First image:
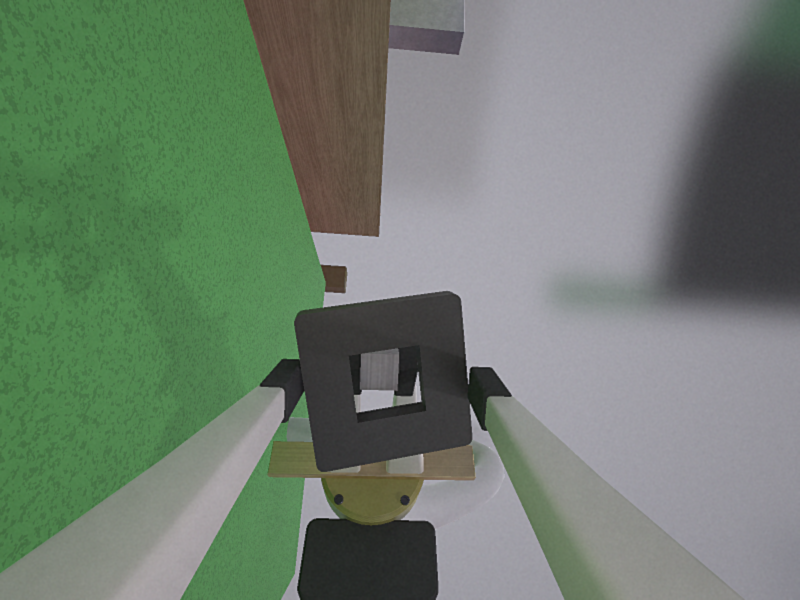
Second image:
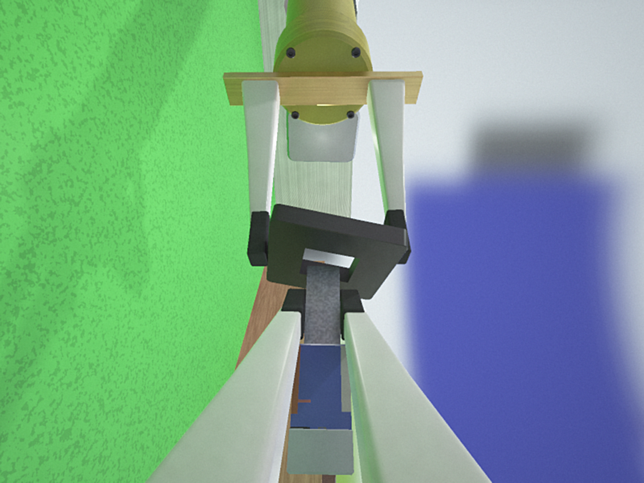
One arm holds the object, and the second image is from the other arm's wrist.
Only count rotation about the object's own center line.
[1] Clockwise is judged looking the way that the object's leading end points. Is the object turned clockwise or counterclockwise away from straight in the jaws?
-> counterclockwise
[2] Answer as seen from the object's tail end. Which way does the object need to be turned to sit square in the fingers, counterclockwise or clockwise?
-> clockwise
